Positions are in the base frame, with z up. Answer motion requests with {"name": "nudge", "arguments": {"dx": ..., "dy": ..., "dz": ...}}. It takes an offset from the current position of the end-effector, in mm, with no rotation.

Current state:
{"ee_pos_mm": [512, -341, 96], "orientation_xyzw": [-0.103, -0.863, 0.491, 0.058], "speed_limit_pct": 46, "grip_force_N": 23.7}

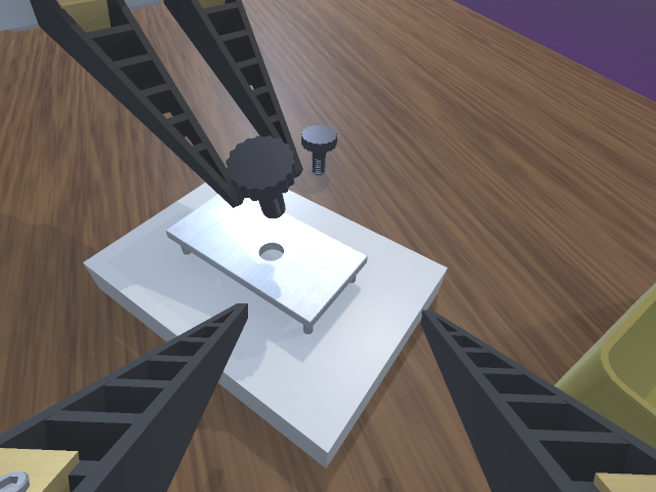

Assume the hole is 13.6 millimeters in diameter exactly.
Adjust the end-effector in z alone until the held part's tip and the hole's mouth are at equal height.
{"name": "nudge", "arguments": {"dx": 0, "dy": 0, "dz": -28}}
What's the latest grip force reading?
23.7 N
